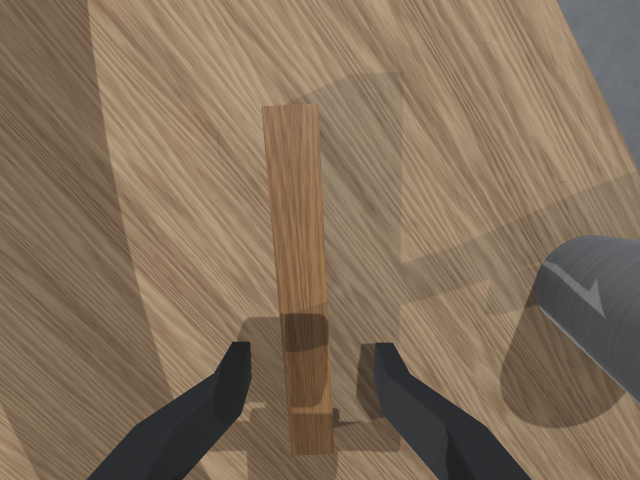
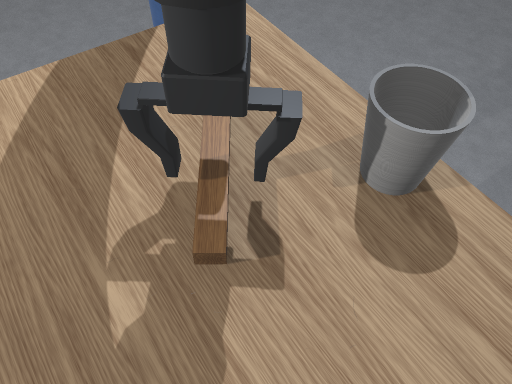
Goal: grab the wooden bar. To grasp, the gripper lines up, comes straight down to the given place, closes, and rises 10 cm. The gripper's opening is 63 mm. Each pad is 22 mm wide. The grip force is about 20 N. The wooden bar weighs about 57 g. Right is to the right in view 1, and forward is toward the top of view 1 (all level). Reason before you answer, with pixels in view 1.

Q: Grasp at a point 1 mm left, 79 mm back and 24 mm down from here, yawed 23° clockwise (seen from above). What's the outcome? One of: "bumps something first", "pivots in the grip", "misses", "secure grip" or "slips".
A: Open fingertips: [266, 428] and [356, 460]
Their height above the table: 7 mm
Way in: clear.
The fingers overlap it by 12 mm from their tips.
They meet a corner or a slope.
That's too steep for friction to hold.
Answer: slips
